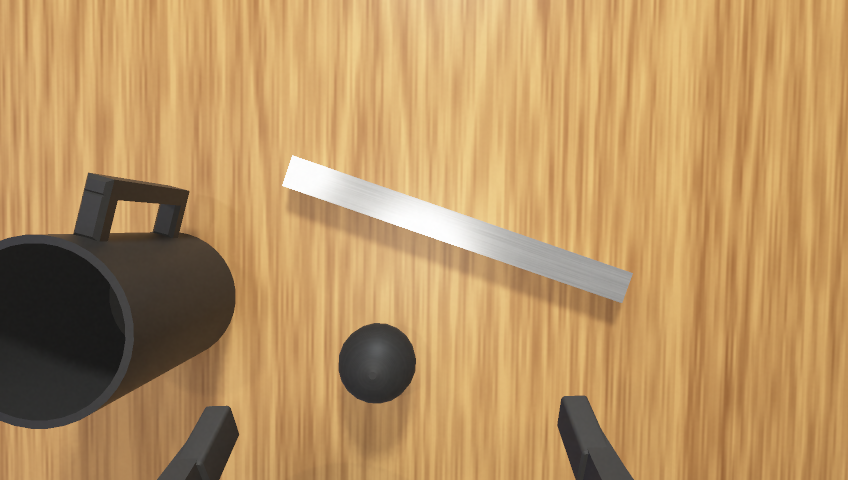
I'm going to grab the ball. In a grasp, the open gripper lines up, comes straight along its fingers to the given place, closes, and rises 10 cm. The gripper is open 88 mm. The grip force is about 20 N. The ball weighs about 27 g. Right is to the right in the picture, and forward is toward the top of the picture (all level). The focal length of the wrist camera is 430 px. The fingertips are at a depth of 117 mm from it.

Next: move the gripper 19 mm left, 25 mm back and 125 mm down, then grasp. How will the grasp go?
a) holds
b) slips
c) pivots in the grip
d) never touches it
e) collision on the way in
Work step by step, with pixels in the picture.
Open fingertips: (300, 364) and (456, 360)
Their height above the table: 27 mm
Way in: clear.
The fingers overlap it by 19 mm from their tips.
Width at the pads: 42 mm
Once gripped, the pads press on it about 10° from head-on.
Weight: about 27 g
Center of mass: (377, 362)
The pads can hold that.
Answer: a

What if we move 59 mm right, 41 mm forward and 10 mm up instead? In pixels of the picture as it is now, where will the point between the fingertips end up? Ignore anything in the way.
(634, 267)

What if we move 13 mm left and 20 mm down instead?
(359, 387)

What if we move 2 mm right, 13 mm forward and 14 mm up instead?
(402, 388)

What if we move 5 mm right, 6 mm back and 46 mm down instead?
(417, 376)

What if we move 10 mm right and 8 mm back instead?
(434, 445)

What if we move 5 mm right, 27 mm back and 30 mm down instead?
(416, 456)

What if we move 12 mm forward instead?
(396, 370)
